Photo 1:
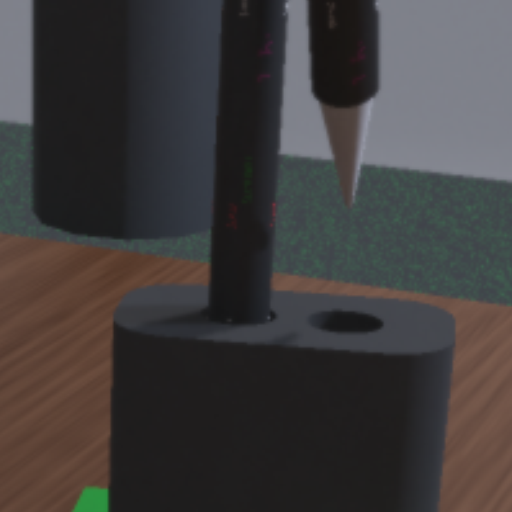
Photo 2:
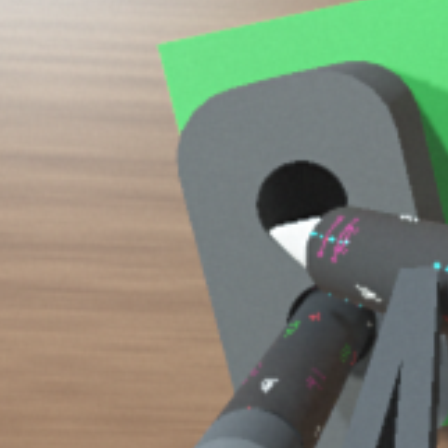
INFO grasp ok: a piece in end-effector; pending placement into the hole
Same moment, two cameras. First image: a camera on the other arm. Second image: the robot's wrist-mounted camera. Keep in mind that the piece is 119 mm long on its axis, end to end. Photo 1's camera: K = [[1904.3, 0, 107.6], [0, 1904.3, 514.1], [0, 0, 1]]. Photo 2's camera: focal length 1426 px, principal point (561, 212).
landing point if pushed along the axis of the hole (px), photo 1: (340, 320)
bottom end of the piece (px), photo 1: (349, 206)
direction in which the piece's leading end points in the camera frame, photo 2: [-0.51, -0.08, 0.86]
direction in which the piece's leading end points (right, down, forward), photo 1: [0.12, 0.62, 0.77]
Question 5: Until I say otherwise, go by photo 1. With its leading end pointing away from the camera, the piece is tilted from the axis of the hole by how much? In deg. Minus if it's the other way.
+28.8
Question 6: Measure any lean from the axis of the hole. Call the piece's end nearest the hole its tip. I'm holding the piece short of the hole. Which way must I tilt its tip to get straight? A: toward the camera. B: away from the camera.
A
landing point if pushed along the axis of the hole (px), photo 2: (298, 211)
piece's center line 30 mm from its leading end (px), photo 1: (344, 62)
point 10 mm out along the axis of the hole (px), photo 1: (349, 265)
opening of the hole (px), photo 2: (302, 205)
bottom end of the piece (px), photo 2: (275, 232)
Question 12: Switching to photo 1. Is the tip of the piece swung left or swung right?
It's swung right.
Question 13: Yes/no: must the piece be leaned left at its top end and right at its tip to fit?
no
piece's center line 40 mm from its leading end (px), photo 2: (400, 266)
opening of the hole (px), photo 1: (344, 321)
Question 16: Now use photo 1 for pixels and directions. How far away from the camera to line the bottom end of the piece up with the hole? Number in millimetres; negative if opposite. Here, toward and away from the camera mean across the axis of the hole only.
-0.8
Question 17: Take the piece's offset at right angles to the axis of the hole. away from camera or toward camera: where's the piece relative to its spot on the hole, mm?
away from camera, 0.8 mm
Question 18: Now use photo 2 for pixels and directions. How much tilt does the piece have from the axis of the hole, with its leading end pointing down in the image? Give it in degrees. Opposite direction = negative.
+2.4
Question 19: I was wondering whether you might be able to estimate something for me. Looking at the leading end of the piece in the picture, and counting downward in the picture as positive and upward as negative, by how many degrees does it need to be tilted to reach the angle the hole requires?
-2.4°
